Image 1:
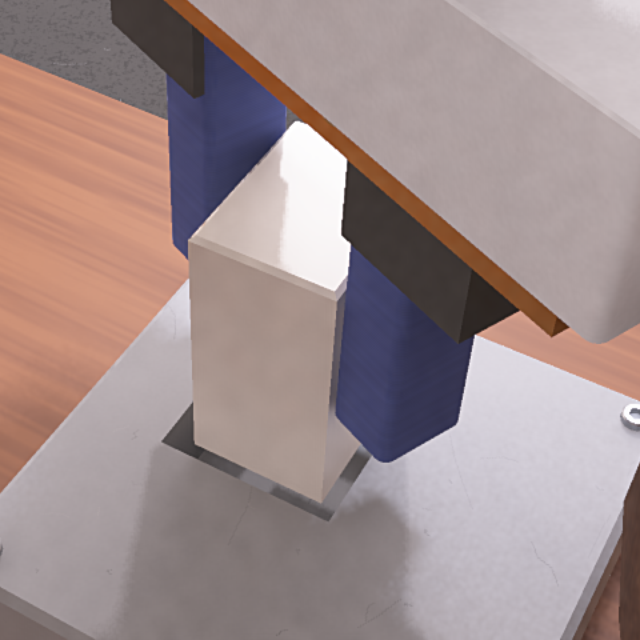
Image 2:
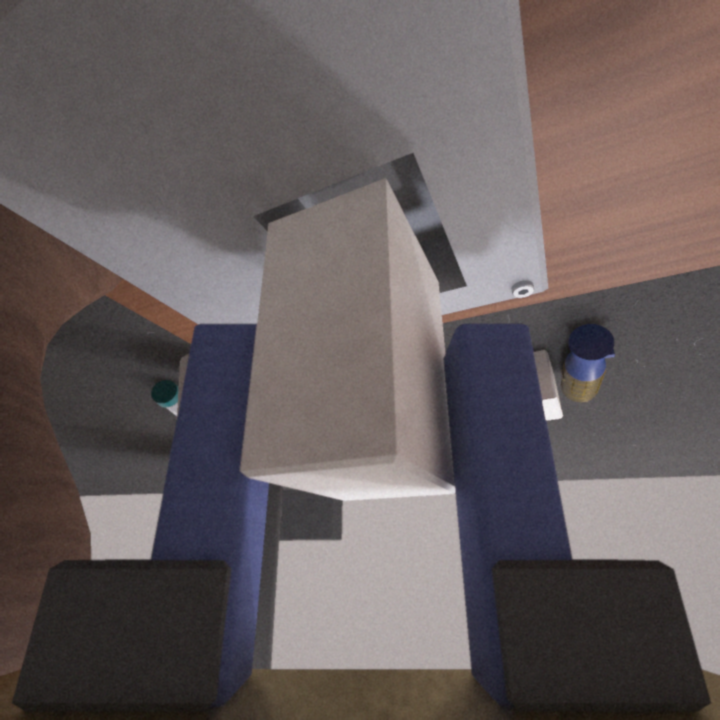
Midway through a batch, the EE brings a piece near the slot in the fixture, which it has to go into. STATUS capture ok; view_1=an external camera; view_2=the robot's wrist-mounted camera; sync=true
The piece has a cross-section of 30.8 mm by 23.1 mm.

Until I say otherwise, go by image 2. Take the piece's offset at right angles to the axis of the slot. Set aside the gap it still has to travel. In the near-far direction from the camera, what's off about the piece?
It's too near the camera.

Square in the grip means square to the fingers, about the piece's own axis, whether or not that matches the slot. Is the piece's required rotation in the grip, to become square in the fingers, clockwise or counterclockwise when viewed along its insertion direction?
Clockwise

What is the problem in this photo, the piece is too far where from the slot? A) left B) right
A

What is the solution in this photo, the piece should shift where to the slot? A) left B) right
B
